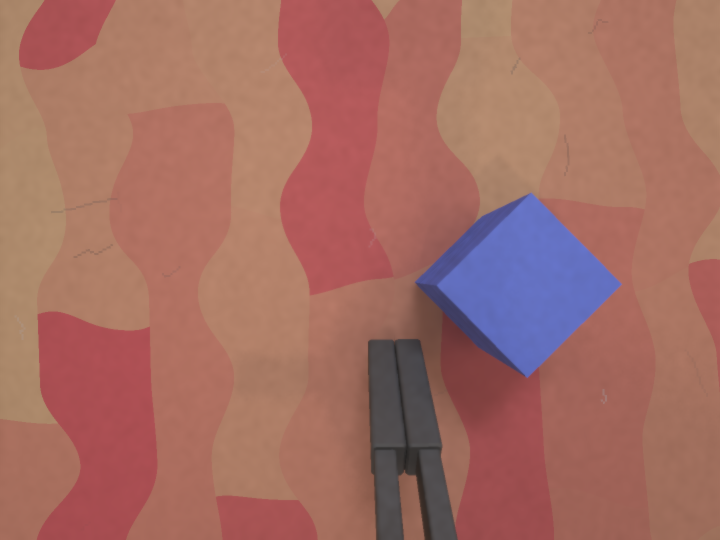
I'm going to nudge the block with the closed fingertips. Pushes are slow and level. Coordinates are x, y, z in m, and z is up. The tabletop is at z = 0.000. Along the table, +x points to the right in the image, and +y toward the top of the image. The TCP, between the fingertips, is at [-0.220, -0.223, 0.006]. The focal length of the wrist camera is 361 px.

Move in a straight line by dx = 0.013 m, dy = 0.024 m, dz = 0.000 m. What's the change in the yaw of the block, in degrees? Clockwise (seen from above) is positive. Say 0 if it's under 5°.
29
